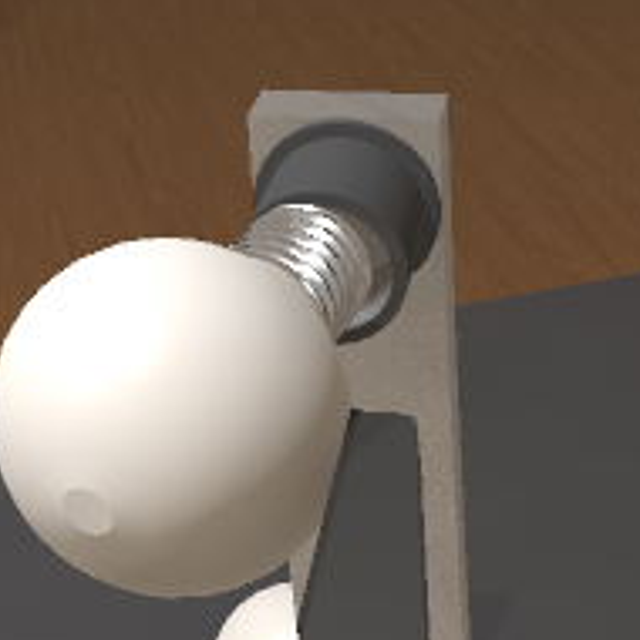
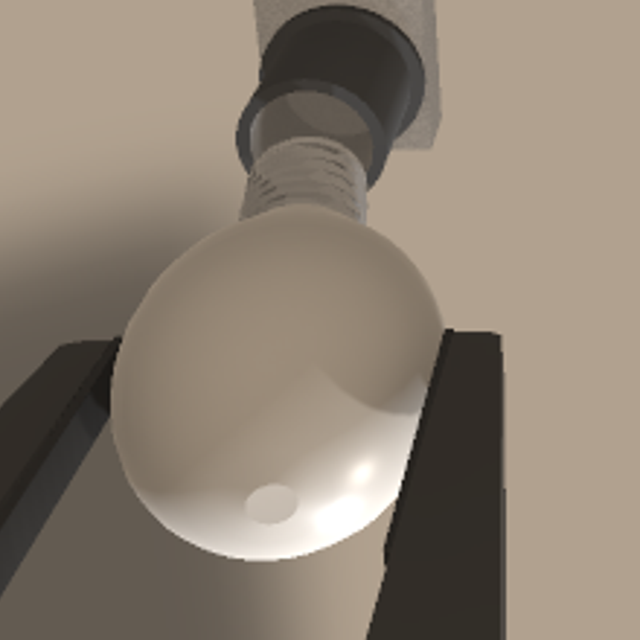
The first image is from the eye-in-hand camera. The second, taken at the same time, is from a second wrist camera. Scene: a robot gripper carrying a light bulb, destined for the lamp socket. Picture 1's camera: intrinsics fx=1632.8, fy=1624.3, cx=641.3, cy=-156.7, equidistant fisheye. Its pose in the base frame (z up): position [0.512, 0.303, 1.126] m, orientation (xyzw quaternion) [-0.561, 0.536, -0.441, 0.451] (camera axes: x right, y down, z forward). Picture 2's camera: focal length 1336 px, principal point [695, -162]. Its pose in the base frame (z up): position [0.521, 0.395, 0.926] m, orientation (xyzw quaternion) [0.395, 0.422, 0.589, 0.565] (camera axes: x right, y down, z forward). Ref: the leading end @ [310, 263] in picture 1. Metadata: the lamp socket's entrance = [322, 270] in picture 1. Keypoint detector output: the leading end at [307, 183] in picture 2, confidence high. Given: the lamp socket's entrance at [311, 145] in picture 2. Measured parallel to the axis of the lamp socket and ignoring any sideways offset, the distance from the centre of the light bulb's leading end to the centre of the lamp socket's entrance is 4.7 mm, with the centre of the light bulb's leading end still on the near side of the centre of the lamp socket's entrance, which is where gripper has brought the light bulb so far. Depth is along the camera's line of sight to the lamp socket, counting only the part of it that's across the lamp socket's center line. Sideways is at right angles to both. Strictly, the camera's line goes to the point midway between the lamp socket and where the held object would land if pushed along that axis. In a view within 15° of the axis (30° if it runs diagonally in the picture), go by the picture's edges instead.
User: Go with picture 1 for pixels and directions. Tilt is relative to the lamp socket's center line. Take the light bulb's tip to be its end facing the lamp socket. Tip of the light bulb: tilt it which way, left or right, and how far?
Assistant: 10.8° to the left
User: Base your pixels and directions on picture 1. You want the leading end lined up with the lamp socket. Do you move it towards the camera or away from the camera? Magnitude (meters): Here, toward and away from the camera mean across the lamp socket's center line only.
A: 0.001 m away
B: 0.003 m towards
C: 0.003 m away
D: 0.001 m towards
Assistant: C
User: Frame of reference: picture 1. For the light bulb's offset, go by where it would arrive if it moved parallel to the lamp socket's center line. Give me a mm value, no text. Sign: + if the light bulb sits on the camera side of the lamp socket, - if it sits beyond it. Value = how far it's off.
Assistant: 3
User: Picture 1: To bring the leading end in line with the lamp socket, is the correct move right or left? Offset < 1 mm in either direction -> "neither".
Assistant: Right
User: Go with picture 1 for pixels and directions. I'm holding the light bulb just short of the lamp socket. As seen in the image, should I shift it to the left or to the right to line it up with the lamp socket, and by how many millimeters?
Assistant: To the right, 2 mm
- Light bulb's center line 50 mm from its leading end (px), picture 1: [122, 473]
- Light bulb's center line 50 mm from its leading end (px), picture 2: [277, 451]
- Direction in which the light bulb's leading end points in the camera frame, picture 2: [-0.20, -0.34, 0.92]
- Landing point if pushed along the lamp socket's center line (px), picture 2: [316, 165]
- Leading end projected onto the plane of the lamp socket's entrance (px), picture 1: [317, 246]
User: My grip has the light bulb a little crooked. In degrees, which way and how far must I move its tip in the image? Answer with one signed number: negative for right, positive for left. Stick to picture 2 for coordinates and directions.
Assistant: -10.5°
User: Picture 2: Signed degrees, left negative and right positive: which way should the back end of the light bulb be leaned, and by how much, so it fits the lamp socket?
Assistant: -10.5°
